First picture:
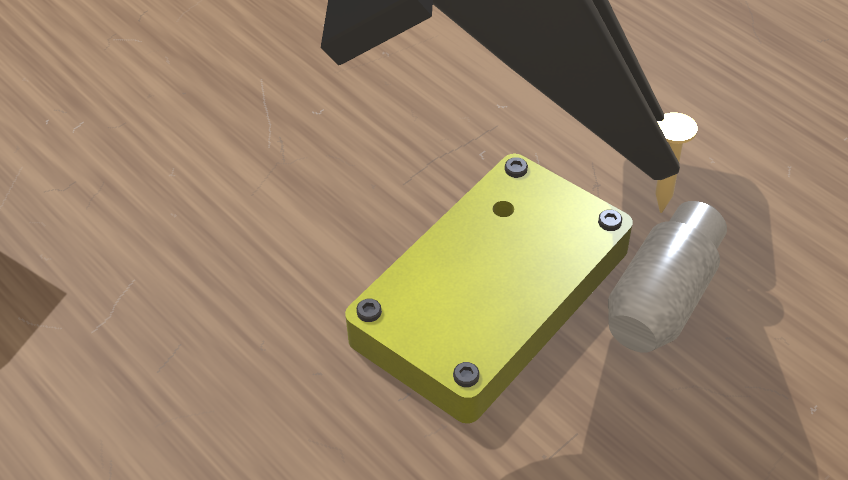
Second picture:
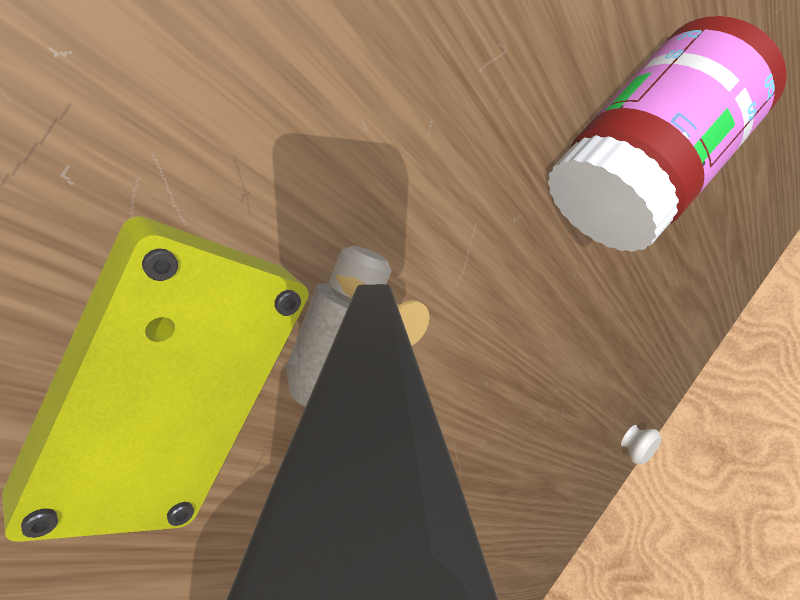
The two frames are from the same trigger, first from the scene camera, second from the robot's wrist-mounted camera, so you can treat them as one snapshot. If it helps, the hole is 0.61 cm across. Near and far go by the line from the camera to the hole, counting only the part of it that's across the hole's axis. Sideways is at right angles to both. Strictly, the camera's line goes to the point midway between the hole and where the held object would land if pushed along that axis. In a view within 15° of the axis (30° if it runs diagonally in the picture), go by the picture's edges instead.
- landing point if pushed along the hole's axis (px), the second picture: [334, 274]
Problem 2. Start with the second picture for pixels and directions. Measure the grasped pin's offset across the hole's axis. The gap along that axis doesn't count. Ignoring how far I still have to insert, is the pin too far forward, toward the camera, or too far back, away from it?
It's too far back.
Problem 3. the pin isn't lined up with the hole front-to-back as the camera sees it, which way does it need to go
forward, toward the camera
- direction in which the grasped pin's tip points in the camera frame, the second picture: [-0.59, -0.37, 0.71]
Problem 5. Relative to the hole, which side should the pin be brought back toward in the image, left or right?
Left
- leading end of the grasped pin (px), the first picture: [661, 212]
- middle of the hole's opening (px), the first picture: [503, 208]
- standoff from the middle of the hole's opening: 1 mm
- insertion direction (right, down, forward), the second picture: [-0.60, -0.42, 0.68]
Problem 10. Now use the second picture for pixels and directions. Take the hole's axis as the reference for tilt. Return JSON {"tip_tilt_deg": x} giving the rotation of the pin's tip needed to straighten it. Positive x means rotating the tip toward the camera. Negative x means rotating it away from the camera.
{"tip_tilt_deg": 3}
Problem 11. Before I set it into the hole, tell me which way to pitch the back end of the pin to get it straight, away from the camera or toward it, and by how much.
Away from the camera by 3°
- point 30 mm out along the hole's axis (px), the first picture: [507, 132]
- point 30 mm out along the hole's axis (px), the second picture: [206, 408]
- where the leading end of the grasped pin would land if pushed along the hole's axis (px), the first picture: [660, 215]
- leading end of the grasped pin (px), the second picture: [336, 276]
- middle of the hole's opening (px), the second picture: [160, 329]
